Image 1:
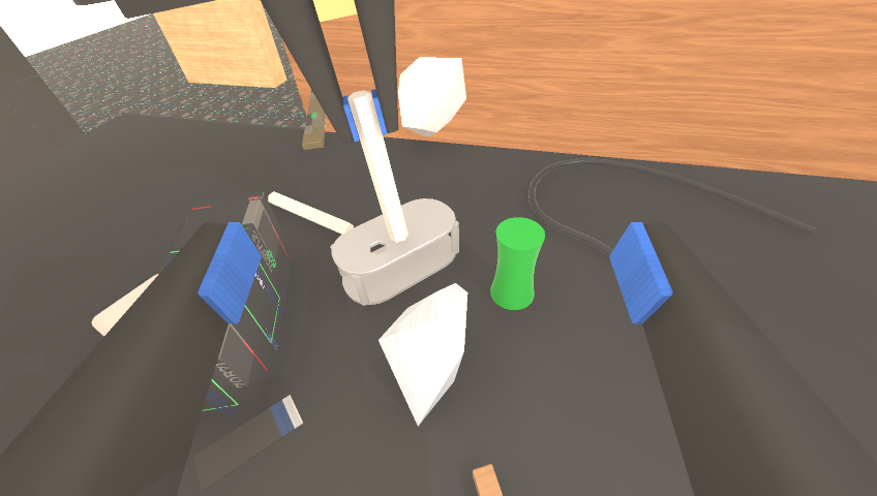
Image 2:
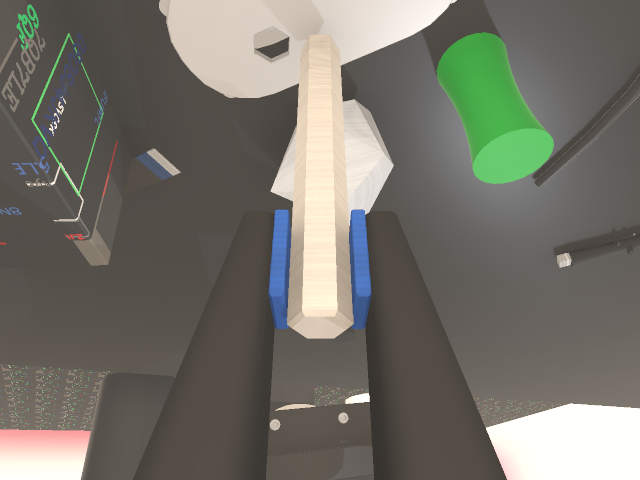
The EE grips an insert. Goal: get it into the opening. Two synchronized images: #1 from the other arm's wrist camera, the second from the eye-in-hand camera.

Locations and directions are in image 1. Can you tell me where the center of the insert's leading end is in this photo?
(399, 237)
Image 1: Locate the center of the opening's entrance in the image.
(378, 247)
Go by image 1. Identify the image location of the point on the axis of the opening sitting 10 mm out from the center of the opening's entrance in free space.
(375, 234)
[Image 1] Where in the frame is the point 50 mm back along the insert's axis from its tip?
(376, 157)
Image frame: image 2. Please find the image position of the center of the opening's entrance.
(271, 45)
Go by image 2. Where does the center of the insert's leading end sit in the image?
(320, 49)
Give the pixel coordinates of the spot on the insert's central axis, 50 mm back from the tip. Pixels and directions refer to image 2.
(320, 188)
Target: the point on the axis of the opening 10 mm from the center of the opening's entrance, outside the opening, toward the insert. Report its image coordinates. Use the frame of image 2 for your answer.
(272, 68)
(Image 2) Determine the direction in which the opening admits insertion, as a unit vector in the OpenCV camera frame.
[-0.08, -0.83, 0.55]
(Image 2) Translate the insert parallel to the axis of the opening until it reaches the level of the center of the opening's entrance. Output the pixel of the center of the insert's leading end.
(319, 41)
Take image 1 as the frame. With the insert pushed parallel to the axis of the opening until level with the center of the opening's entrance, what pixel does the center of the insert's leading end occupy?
(400, 242)
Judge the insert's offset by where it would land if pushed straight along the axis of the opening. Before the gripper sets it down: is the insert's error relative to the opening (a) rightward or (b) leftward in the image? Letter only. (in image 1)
a
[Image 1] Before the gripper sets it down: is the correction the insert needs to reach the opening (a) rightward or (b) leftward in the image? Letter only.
b
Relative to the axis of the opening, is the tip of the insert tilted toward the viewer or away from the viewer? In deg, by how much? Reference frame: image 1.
Toward, 3°
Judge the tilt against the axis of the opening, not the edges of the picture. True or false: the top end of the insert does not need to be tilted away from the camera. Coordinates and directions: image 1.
True
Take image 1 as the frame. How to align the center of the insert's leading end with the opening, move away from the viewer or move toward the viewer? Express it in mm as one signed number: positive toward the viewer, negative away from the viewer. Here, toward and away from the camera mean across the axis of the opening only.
+0.5
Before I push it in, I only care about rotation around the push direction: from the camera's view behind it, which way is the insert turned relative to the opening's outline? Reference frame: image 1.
Clockwise
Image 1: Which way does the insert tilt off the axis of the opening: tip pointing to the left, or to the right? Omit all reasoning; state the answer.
Right
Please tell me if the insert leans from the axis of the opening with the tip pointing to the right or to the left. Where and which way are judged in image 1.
Right
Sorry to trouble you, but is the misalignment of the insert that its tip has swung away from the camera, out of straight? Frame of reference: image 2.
Yes
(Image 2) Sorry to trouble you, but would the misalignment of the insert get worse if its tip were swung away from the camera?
Yes
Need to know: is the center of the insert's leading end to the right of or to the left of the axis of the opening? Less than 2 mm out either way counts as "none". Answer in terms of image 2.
Right
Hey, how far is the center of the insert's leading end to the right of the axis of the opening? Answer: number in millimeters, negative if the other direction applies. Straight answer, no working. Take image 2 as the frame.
+12.7
